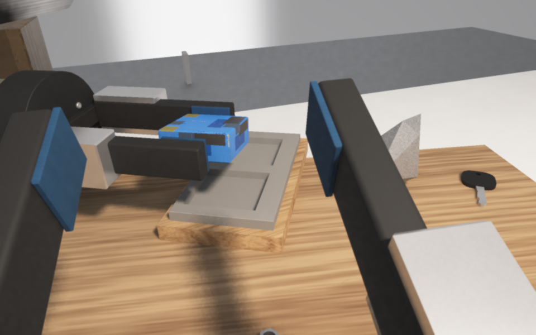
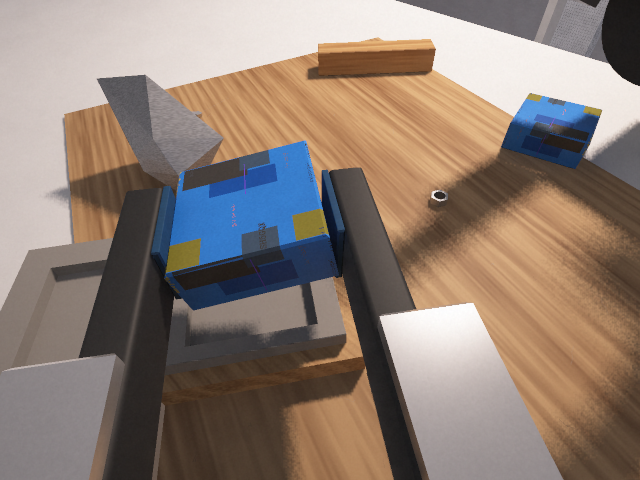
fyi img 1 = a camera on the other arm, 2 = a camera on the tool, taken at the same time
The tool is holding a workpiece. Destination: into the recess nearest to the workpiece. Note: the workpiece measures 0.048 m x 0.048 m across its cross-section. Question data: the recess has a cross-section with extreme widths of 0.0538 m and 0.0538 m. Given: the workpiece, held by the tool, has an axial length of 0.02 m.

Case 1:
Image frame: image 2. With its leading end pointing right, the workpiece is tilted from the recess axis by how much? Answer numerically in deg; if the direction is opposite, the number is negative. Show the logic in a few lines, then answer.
Leading end at (262, 239)
20 mm back along its center line: (243, 199)
If it were straight, that would be at (252, 197)
The difference has a component of 9.3 px left
At about 3.16 px/mm, that's 9.3 / 3.16 = 2.9 mm
Its back end leans asin(2.9 / 20) = 8° that way, so its leading end points right
=> +8
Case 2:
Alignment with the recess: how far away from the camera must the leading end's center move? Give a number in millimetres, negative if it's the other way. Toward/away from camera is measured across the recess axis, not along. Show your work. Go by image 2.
Image 2: leading end at (262, 239), recess at (249, 281)
Image 1: leading end at (207, 150), recess at (229, 187)
Let g be the gap along the axis, d the offset away from image 2's camera, and s the offset to the right in image 2
s ≈ 9.3 mm
In image 2 it looks 13.2 mm out along the axis: 0.61 g + 0.79 d - 0.04 s = 13.2
In image 1 it looks 27.6 mm out along the axis: 0.86 g - 0.09 d - 0.51 s = 27.6
Solving: g = 36.5 mm, d = -11.0 mm
=> +11.0
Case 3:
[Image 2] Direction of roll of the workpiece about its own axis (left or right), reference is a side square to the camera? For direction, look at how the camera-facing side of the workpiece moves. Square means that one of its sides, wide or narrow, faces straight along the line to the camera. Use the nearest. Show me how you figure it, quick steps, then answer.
Across its leading end, its midline runs from (200, 254) to (324, 224)
Square to the camera, that would run from (202, 266) to (319, 213)
So it's rolled about 15° left
=> left
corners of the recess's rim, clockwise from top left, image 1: (207, 168), (269, 173), (255, 210), (182, 204)
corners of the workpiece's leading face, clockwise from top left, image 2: (203, 211), (314, 183), (336, 275), (197, 309)
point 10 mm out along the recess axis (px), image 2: (245, 268)
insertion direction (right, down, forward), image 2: [0.04, 0.66, 0.75]
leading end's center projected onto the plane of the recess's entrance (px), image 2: (275, 295)
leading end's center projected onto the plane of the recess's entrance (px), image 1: (212, 194)
